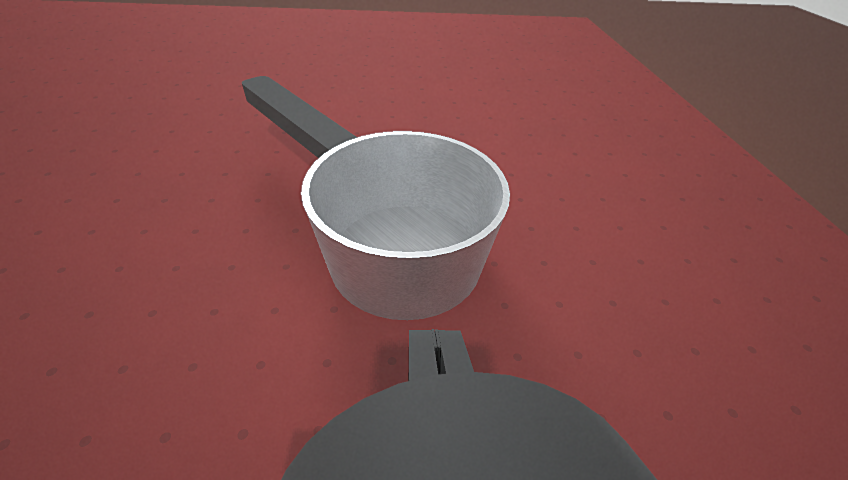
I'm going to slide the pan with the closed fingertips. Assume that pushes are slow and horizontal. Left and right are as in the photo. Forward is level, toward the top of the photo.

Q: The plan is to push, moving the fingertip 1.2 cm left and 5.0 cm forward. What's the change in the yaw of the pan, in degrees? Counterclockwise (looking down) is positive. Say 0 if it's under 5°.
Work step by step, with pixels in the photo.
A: The push goes from (433, 351) to (408, 261).
In the photo, it goes mostly up.
The center of mass is at (394, 219). Projected to the push's height, it's at (394, 202).
The push's line passes through the center of mass.
Pushing up, through the center of mass, slides it with almost no turn.
Answer: 0

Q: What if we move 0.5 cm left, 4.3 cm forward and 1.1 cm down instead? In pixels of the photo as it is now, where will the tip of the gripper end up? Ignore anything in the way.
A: (421, 285)

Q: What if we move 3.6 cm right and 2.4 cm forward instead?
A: (511, 305)

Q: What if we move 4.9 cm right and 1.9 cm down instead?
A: (538, 374)
